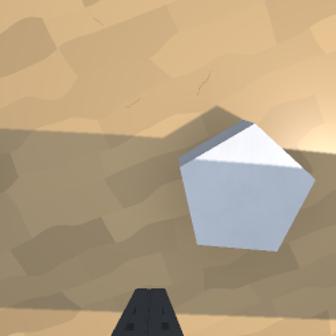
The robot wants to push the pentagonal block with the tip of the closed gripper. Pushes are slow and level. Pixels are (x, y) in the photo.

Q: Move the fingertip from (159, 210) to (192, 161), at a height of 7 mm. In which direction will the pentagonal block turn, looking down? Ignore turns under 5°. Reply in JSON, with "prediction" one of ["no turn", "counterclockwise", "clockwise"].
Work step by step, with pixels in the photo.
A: In the photo, it goes mostly up.
The center of mass is at (239, 187). Projected to the push's height, it's at (236, 183).
The push's line passes left of the center of mass.
Pushing up, left of the center of mass, turns it clockwise.
Answer: {"prediction": "clockwise"}
